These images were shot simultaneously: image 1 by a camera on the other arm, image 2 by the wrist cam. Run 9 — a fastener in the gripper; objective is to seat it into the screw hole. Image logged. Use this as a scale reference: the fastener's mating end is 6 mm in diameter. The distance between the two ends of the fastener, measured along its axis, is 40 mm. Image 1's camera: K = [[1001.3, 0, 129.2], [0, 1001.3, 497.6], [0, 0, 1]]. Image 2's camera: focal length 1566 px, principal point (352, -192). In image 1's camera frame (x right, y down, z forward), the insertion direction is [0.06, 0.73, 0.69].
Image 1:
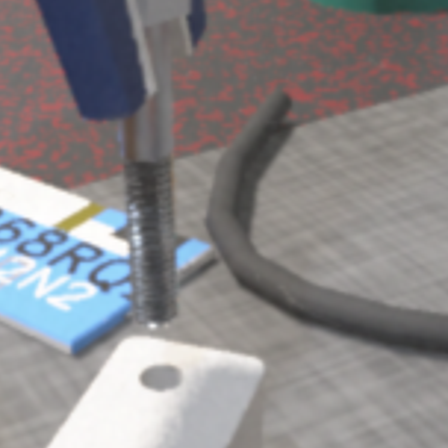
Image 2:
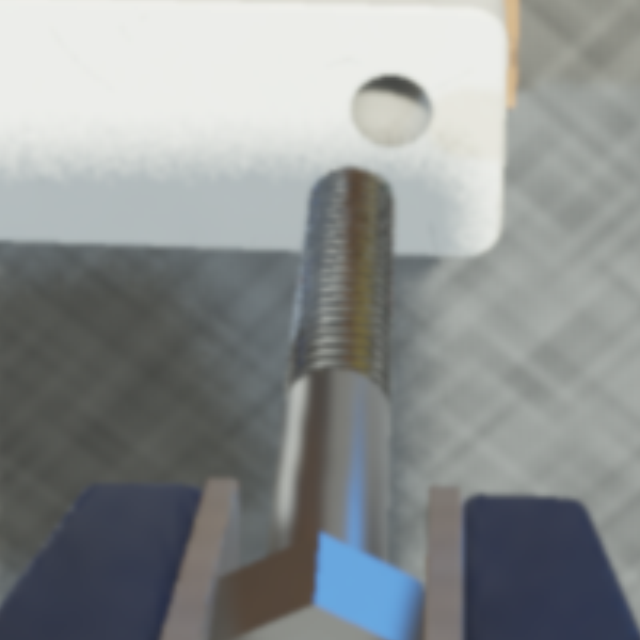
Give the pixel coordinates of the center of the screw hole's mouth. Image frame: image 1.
(161, 377)

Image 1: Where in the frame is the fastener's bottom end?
(155, 315)

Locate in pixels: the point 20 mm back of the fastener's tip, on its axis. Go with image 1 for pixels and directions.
(147, 158)

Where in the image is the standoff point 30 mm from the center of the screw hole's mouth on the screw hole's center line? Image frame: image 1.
(152, 162)

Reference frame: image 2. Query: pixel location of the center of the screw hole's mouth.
(391, 110)

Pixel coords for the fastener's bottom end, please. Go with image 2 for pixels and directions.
(351, 201)

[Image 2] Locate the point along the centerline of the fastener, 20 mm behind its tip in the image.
(337, 401)

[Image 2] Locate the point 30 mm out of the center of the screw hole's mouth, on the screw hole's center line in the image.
(370, 384)

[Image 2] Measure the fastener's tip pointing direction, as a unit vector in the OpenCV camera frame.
[0.04, -0.31, 0.95]

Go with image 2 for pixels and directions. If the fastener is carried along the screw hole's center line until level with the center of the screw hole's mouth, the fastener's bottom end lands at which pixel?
(361, 115)

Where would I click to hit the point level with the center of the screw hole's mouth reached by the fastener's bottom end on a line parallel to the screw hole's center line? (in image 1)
(158, 387)

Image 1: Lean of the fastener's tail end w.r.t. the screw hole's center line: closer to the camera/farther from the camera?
farther

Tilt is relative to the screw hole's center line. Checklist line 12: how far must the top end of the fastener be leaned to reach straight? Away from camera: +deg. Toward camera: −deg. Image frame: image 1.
-2°

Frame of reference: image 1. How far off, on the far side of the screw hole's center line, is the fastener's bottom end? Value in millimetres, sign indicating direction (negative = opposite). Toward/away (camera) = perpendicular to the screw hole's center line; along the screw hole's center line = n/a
-2.3

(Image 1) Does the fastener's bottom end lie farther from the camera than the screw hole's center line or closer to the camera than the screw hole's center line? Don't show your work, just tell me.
closer

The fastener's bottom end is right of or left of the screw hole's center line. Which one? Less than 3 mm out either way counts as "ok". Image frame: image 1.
ok
